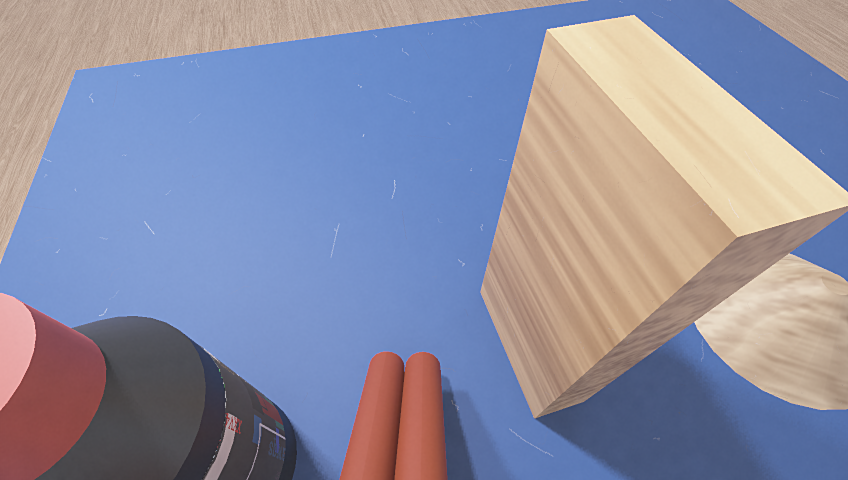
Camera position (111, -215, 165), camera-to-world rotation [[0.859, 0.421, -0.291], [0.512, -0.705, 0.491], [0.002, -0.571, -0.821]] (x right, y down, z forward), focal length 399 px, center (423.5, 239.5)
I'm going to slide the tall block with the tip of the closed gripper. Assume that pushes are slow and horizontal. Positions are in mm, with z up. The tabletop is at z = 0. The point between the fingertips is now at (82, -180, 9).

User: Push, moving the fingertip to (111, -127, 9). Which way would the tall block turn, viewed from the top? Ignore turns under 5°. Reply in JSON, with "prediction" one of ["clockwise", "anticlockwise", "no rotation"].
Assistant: {"prediction": "clockwise"}

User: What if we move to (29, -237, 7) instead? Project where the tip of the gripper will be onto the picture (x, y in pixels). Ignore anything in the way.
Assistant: (194, 436)
